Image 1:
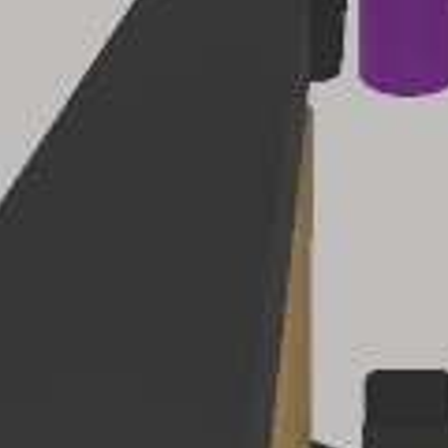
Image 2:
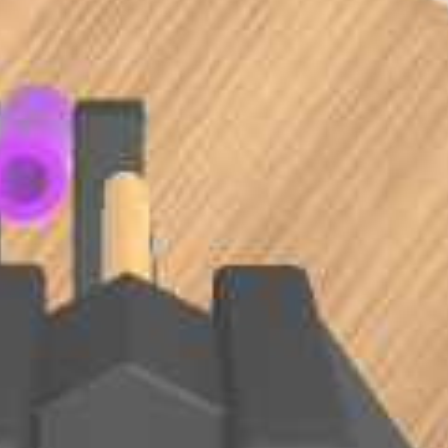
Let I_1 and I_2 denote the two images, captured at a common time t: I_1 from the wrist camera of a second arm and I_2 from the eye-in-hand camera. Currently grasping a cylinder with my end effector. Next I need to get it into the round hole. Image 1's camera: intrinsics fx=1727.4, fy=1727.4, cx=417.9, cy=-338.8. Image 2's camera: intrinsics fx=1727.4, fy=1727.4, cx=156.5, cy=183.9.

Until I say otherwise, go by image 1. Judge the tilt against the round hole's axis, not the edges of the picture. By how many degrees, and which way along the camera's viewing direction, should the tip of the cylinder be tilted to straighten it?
5° toward the camera

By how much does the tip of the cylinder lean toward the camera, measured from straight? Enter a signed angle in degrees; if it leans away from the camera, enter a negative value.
-5°

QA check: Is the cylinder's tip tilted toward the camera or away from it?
The tip is tilted 5° away from the camera.

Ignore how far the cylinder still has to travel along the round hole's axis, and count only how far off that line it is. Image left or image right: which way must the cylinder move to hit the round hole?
Image right

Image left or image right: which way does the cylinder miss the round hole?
Image left
